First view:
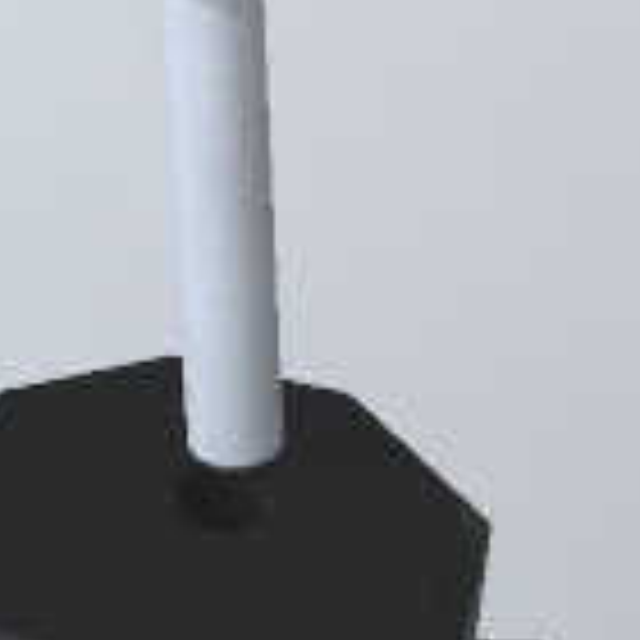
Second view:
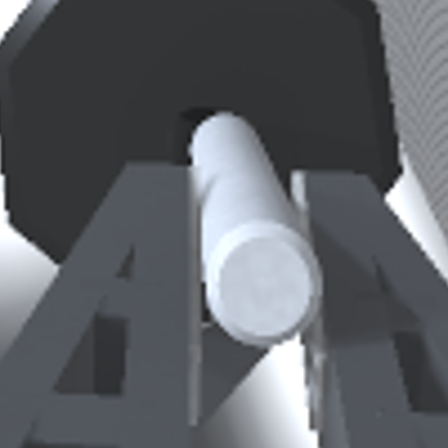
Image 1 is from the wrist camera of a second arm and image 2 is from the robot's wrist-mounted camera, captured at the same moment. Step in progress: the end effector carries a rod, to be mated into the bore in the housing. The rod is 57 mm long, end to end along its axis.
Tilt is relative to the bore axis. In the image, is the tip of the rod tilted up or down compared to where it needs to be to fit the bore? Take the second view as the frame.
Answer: down
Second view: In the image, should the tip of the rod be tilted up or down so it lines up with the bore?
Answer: up
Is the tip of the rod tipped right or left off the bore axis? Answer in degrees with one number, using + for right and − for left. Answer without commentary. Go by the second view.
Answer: 0
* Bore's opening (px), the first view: (221, 499)
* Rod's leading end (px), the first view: (236, 449)
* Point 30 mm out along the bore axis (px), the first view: (243, 73)
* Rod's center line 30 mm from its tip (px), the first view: (211, 14)
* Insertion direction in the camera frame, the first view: [-0.01, 0.93, 0.37]
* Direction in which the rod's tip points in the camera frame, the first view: [0.08, 0.95, 0.31]
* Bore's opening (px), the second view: (201, 143)
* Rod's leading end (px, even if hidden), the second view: (225, 149)
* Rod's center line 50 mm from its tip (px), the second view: (257, 260)
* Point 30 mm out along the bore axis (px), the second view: (207, 240)
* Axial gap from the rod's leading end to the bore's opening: 2.6 mm
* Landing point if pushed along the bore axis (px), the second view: (224, 142)
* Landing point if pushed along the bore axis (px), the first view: (234, 482)
